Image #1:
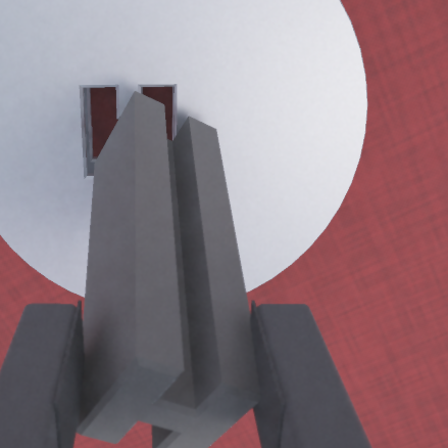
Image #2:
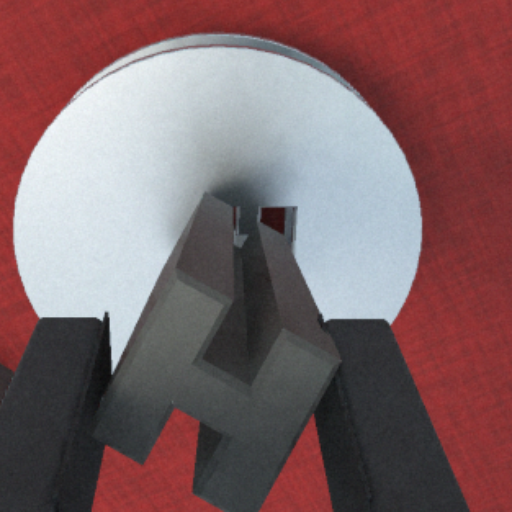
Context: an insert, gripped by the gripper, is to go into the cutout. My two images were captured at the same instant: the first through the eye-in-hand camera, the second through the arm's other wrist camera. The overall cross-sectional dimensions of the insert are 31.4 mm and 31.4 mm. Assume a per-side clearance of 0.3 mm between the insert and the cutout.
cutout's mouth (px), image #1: [129, 133]
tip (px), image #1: [154, 144]
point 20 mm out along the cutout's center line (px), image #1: [126, 147]
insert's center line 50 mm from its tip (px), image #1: [158, 238]
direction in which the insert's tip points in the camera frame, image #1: [-0.01, -0.69, 0.72]
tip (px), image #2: [222, 252]
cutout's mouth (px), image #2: [247, 248]
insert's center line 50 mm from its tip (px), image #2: [219, 293]
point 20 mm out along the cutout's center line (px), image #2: [250, 280]
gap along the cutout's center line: 6.5 mm
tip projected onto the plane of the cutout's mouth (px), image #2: [222, 243]
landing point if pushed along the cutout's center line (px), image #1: [154, 139]

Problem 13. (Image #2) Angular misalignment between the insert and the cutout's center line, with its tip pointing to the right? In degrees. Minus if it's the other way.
0.4

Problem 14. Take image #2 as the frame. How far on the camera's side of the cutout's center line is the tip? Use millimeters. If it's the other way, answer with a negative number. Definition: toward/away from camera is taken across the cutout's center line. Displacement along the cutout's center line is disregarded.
2.9

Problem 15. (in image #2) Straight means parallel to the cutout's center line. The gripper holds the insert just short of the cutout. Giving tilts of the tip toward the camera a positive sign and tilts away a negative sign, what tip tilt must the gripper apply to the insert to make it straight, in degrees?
+18.4°

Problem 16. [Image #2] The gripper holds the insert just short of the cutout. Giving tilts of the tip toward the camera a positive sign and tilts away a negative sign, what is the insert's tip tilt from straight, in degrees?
-18.4°

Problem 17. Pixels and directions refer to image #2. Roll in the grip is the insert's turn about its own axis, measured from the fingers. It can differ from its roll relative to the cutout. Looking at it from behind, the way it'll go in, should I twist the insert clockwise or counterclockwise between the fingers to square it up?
counterclockwise

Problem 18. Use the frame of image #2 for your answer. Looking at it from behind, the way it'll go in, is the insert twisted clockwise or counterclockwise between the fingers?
clockwise

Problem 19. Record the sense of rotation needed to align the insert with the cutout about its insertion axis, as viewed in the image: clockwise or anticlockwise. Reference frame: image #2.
anticlockwise

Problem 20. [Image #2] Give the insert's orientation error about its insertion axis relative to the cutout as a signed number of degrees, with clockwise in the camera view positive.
28.1°

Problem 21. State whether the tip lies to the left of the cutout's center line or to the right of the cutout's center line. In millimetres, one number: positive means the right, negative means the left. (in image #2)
-8.9

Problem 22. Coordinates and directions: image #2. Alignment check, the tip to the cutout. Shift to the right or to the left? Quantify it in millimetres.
right, 8.9 mm
